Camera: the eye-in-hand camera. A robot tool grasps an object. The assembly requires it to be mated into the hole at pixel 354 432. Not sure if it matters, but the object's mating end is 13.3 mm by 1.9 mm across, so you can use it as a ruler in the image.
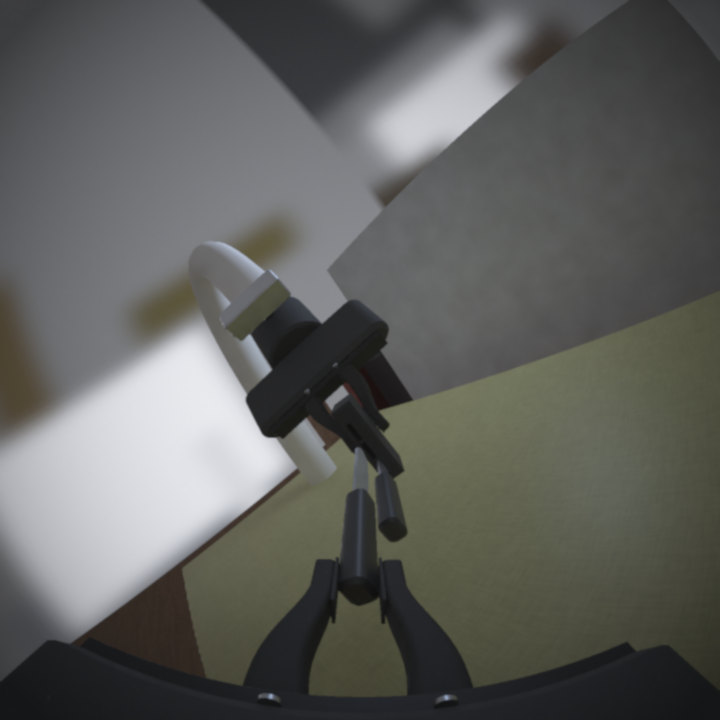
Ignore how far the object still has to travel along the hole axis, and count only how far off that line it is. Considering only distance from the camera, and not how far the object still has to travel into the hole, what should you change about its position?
Move it closer to the camera
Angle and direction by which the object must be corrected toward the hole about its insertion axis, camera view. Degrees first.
8° counterclockwise
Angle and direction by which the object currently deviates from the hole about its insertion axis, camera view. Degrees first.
8° clockwise
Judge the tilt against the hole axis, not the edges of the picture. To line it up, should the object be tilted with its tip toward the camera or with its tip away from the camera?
Tilt it 6° with its tip away from the camera.
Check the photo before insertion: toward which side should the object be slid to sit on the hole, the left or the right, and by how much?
The left, 5.8 mm
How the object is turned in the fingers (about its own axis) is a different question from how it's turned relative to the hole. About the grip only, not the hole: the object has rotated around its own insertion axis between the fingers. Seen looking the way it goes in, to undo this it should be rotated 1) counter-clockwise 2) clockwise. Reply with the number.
2
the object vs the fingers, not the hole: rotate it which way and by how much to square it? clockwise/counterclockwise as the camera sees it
clockwise, 30°
